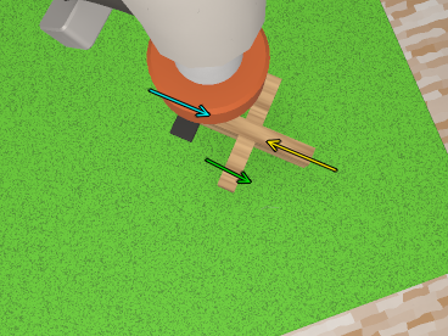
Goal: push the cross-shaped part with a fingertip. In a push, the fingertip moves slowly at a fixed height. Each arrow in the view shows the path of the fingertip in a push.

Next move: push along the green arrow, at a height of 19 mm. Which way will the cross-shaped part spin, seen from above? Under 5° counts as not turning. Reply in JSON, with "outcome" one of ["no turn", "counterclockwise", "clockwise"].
{"outcome": "counterclockwise"}
